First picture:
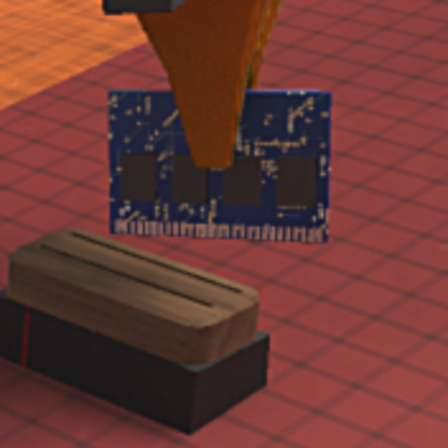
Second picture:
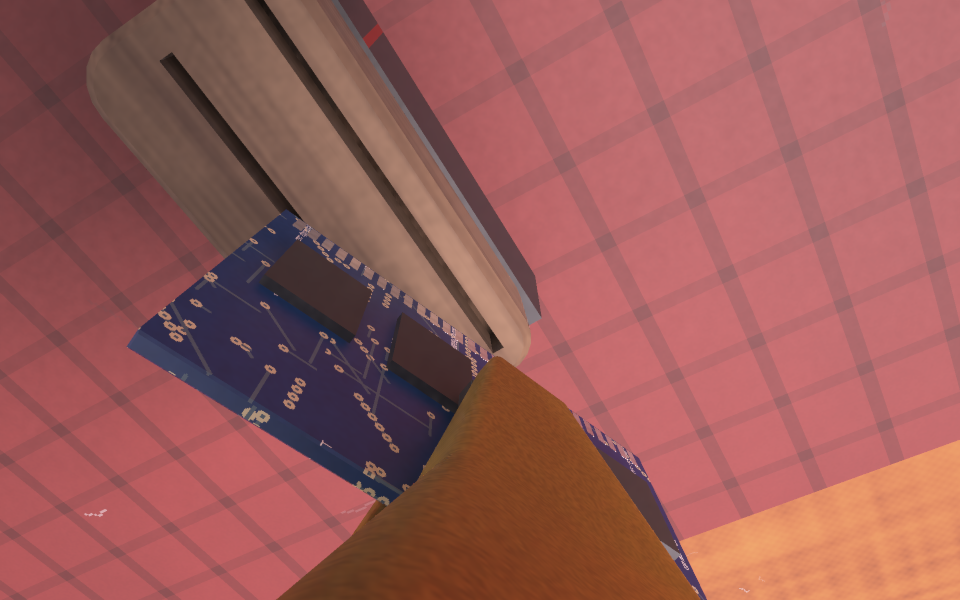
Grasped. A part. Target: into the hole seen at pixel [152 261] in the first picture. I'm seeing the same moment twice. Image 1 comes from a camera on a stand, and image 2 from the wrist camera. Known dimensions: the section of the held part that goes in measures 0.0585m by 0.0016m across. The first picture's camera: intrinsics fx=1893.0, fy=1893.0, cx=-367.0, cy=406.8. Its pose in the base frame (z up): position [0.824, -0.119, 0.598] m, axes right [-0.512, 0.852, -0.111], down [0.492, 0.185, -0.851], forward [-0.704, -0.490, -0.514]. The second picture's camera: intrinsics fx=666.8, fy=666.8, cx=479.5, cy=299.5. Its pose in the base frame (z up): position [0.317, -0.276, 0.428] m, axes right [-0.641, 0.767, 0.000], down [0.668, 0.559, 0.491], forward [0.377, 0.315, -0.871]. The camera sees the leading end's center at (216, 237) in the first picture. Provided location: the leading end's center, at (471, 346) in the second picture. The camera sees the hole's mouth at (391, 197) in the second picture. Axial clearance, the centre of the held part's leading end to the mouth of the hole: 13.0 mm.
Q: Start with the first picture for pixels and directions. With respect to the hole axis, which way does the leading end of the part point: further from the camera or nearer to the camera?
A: Nearer
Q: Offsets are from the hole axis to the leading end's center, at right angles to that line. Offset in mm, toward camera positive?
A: 10.7 mm
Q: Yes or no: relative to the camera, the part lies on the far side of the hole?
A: No
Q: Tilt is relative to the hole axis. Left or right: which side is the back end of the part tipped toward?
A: Left
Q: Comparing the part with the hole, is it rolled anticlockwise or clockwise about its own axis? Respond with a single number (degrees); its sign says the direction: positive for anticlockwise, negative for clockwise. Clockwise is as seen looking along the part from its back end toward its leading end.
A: +20.9
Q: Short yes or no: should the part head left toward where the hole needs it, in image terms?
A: Yes
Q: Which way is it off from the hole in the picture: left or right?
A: Right
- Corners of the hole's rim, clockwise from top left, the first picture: (69, 234), (74, 232), (242, 290), (237, 292)
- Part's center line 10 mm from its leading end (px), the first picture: (216, 202)
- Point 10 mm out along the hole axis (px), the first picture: (155, 229)
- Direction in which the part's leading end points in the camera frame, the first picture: [0.10, 0.93, 0.34]
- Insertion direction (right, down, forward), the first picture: [0.04, 0.88, 0.47]
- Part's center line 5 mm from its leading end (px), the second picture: (473, 362)
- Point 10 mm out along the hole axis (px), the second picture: (388, 222)
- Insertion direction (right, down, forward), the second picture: [-0.07, -0.45, 0.89]
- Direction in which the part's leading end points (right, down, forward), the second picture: [-0.04, -0.32, 0.95]
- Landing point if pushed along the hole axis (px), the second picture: (466, 302)
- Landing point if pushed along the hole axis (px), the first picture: (211, 281)
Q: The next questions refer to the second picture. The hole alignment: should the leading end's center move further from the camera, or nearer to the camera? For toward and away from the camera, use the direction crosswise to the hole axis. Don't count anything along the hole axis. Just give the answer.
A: Nearer
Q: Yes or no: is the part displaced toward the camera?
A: No
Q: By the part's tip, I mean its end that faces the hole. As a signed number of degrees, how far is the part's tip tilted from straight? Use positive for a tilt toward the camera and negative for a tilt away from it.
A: -8.1°
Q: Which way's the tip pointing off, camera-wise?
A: Away from the camera.
